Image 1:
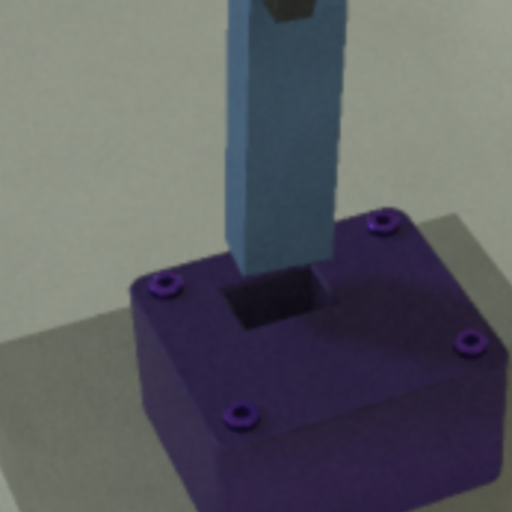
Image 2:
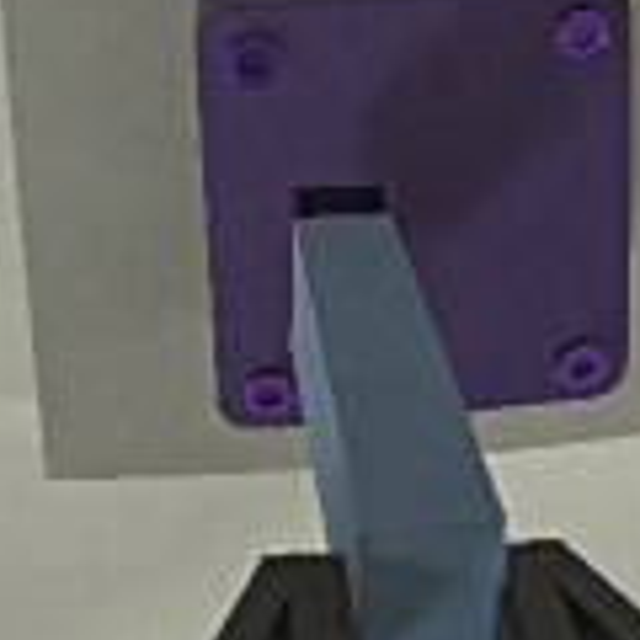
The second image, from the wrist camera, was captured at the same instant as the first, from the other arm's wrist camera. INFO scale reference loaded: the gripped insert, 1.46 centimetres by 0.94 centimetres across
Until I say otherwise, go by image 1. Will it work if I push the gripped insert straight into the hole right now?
Not yet. Tilt the gripped insert's tail end 4° left, pivoting on its tip. Turn it 3° counterclockwise, as seen from its tail end. Move the gripped insert 1.6 mm to the near side. Then push it straight in.
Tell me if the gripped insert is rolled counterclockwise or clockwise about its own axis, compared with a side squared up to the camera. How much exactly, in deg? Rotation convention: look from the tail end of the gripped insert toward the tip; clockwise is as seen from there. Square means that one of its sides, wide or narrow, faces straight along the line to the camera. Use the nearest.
21° counterclockwise
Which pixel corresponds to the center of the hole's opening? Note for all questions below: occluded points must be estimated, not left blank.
(279, 295)
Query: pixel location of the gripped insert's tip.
(278, 250)
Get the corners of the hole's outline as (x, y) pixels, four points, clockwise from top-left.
(223, 290), (310, 264), (335, 301), (246, 328)
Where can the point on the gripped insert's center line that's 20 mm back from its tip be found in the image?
(282, 150)
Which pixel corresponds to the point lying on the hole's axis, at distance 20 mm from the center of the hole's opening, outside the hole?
(274, 197)
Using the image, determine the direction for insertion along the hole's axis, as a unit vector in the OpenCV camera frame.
[-0.05, 0.74, 0.67]
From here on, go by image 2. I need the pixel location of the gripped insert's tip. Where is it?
(340, 282)
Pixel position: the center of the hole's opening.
(349, 253)
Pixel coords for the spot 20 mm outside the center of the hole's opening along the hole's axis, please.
(365, 344)
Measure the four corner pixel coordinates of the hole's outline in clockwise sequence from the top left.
(297, 191), (396, 184), (400, 313), (303, 320)
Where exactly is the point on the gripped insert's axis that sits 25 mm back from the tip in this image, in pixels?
(370, 393)
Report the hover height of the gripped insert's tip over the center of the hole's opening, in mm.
8.0
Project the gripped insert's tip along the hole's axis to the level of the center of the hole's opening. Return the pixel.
(335, 248)
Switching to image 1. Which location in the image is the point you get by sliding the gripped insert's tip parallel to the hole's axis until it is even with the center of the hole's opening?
(280, 289)
